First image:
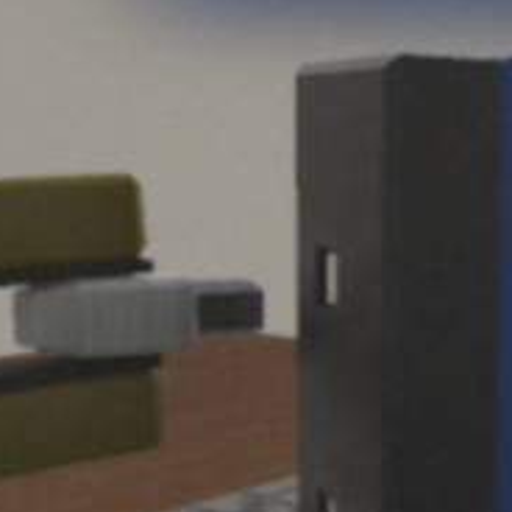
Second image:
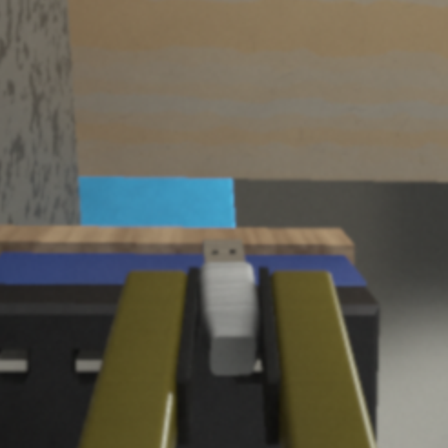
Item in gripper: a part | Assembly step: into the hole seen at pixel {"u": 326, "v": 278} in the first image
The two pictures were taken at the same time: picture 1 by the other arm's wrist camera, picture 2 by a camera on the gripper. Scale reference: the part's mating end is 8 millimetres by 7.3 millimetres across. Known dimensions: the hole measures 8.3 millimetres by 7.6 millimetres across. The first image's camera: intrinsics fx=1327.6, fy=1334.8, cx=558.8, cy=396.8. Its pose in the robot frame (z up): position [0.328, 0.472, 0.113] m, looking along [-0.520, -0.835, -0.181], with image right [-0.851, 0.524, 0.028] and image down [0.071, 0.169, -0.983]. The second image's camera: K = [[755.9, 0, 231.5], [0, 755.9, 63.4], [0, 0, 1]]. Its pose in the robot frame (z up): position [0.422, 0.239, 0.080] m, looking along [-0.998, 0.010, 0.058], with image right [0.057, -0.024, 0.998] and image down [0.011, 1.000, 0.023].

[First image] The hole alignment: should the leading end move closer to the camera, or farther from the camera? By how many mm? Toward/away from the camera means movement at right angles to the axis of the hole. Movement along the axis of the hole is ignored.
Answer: Closer, 25.1 mm

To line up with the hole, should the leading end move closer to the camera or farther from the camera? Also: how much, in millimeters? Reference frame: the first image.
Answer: Closer, 25.1 mm

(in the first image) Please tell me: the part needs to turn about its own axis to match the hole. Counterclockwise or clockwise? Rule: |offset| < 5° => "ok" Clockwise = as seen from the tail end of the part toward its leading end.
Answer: ok

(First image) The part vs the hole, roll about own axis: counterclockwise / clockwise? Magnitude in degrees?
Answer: Counterclockwise, 1.5°

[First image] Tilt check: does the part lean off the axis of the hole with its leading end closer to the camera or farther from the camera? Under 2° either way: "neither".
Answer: Farther

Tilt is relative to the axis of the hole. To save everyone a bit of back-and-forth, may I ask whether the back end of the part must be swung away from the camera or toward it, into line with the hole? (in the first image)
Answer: Away
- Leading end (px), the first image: (252, 307)
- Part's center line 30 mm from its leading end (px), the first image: (56, 318)
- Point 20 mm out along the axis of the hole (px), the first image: (176, 282)
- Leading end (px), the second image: (222, 254)
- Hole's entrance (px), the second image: (249, 366)
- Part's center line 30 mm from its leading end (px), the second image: (231, 340)
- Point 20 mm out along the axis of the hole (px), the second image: (258, 410)
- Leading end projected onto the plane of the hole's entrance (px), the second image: (221, 252)
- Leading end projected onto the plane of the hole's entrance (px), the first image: (264, 306)
